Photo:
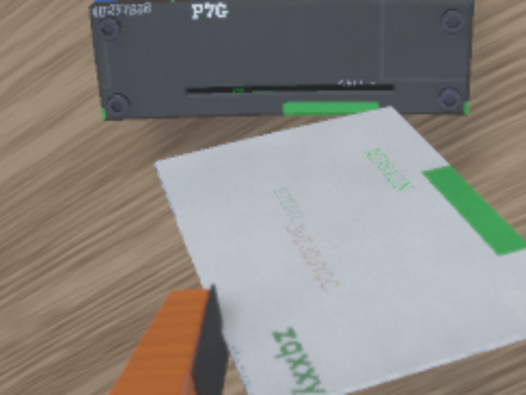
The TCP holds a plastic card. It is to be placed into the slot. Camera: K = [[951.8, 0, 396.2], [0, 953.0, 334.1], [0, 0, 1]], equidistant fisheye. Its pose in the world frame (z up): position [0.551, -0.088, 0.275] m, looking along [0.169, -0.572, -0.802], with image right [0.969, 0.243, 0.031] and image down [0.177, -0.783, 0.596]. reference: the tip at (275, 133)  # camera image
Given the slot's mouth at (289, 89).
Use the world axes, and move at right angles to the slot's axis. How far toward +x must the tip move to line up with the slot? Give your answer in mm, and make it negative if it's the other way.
1.5
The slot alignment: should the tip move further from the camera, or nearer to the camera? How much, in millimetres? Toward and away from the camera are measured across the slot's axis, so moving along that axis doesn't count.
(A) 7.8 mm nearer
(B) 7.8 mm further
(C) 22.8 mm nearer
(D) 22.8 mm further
B
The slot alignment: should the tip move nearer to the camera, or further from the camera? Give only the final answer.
Further
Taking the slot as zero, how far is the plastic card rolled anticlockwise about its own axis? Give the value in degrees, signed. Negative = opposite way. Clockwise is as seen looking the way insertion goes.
4
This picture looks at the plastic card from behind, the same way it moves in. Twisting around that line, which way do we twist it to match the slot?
Clockwise.
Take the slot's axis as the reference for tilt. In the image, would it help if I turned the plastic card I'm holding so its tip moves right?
Yes
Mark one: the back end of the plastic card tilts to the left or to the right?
right
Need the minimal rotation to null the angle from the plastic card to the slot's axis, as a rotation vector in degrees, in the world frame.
[5, -20, 0]
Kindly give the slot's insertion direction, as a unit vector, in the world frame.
[0.00, 0.00, -1.00]
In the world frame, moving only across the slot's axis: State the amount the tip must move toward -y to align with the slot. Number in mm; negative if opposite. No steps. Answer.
7.8
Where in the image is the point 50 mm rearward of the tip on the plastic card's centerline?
(352, 244)
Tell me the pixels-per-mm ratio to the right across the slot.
3.8
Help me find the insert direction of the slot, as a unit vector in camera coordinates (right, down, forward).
[-0.03, -0.60, 0.80]
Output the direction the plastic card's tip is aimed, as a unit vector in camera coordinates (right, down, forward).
[-0.37, -0.56, 0.74]
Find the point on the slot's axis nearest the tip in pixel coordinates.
(275, 166)
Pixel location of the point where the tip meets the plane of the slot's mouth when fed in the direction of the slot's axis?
(289, 61)
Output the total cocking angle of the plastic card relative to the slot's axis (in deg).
20 deg
